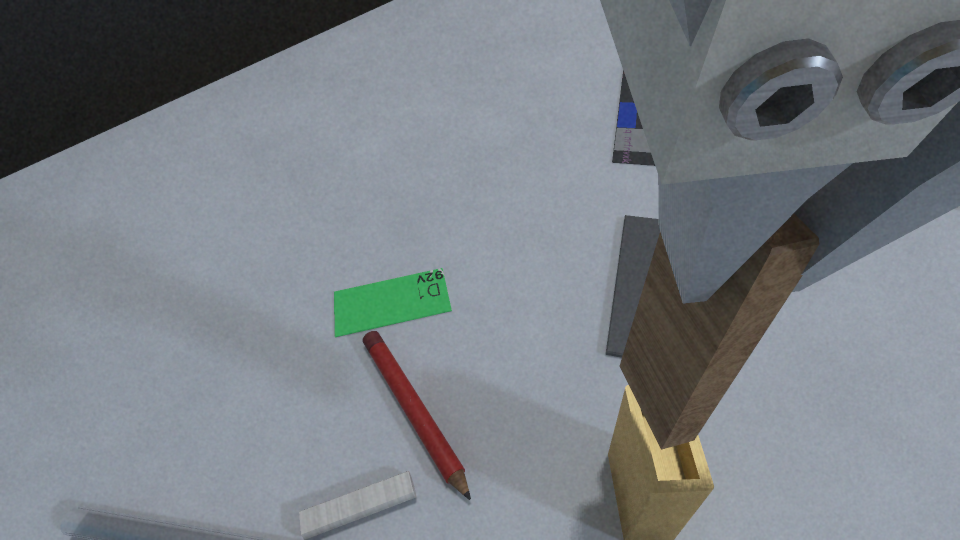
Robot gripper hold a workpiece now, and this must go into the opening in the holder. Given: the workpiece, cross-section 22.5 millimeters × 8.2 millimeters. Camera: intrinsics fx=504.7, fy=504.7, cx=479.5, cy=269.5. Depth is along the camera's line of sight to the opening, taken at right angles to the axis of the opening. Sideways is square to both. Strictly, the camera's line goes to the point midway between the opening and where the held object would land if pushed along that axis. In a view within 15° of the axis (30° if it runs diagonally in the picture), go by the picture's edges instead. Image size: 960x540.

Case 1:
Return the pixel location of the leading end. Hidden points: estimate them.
x=654, y=402
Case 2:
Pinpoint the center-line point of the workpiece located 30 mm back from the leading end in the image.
x=685, y=333
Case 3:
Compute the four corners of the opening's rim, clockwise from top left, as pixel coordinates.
x=636, y=393, x=673, y=391, x=699, y=478, x=658, y=480
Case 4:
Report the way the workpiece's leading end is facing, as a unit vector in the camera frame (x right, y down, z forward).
[0.05, 0.66, 0.75]
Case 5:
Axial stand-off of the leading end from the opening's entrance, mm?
22.4 mm
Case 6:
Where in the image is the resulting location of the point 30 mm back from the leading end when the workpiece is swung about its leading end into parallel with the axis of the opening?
x=679, y=333
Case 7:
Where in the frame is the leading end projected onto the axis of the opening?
x=683, y=396
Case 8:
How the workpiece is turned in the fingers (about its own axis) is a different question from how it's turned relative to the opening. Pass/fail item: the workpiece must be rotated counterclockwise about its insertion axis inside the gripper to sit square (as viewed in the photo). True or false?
False
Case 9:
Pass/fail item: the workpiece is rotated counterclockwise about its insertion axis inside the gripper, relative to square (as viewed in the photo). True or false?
True
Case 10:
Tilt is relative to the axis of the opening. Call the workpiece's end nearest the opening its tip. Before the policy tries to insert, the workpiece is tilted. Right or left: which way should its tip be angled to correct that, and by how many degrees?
Right, 2 degrees
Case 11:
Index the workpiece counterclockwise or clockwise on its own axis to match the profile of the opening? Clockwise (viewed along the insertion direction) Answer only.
clockwise
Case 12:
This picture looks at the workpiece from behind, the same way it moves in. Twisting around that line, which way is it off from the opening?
Counterclockwise.
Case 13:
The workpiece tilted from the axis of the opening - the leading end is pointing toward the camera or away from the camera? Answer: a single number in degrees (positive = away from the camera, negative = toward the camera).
-1
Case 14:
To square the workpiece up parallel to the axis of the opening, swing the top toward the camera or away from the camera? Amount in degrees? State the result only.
toward, 1 degree
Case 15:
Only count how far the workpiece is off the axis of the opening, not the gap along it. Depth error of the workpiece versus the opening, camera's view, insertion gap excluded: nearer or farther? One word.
nearer
